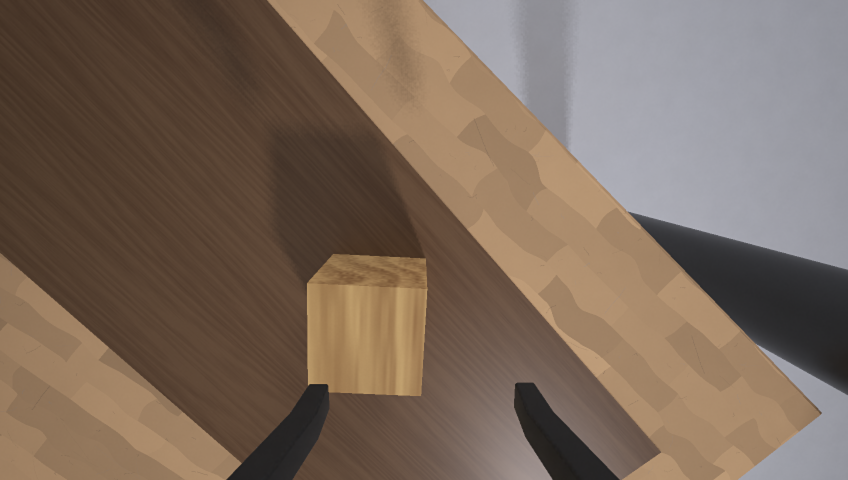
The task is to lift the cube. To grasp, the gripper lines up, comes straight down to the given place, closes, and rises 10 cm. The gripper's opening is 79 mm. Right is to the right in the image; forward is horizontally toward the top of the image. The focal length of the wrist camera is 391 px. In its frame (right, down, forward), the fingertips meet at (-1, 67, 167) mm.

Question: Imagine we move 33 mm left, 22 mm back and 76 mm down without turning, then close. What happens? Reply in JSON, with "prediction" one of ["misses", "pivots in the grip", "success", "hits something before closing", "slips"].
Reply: {"prediction": "success"}
